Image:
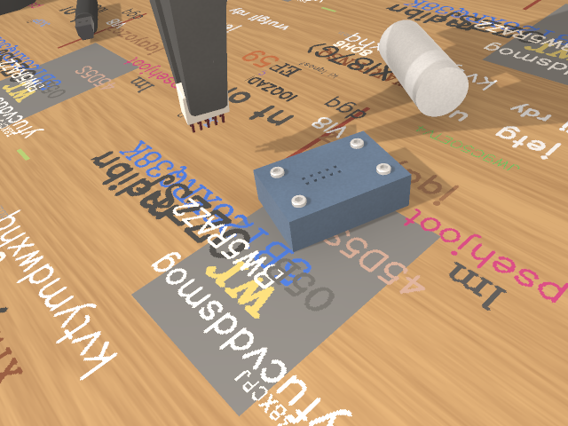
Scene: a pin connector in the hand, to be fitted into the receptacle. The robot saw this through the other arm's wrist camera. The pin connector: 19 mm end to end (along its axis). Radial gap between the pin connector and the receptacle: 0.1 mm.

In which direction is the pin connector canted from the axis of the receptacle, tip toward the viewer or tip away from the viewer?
Away

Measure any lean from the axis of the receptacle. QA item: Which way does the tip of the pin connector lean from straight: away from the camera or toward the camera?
The tip leans 21.3° away from the camera.

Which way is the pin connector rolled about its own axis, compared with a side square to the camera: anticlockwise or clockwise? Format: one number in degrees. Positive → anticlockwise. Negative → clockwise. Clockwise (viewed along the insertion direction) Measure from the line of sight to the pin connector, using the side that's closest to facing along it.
14.2

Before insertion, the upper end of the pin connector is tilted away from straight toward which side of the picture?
Right

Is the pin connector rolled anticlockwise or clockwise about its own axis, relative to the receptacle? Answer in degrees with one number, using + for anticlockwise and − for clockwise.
0.0

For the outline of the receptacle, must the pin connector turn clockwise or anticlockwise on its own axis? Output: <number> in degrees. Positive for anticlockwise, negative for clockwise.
0.0

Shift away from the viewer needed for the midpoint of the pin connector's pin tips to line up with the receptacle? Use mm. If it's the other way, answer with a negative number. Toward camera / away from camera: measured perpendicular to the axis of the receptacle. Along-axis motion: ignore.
-31.2

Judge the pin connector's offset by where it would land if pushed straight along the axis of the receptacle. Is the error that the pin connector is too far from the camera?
Yes

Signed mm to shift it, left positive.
-31.8 mm

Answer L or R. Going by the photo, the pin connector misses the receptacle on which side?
L
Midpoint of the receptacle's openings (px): [321, 174]
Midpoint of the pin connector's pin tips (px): [207, 123]
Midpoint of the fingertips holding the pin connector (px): [203, 103]
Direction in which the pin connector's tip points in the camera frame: [-0.05, 0.45, 0.89]
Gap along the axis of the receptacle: 3.5 mm
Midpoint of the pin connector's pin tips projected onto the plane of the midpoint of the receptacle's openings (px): [209, 132]
